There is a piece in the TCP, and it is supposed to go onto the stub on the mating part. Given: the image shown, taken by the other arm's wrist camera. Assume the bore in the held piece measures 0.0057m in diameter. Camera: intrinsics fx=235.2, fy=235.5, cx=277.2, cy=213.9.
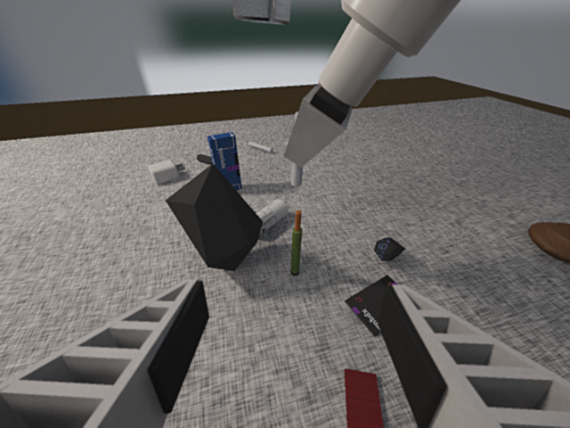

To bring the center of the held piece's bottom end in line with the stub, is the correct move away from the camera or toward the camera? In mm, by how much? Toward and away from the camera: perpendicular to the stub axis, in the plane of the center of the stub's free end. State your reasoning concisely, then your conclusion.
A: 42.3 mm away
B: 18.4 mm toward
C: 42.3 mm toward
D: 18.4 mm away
Leading end at [296, 184], stub at [298, 211]
Gap along the axis ≈ 16.3 mm
Pushed straight on, it lands at [295, 198]
Its miss has a component of 12.5 px away from the camera
Scale that way ≈ 0.68 px/mm
Offset = 12.5 / 0.68 = 18.4 mm
Answer: B

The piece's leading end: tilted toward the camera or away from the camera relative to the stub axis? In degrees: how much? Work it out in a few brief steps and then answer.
If it were straight, the piece would be seen about 57° from end-on
It's seen about 59° from end-on
Its tail end leans 59 - 57 = 2° away from the camera, so its leading end points toward the camera
Answer: Toward, 2°
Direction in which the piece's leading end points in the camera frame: [-0.01, 0.78, 0.62]
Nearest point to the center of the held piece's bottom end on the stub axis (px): [299, 196]
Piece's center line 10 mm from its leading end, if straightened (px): [296, 174]
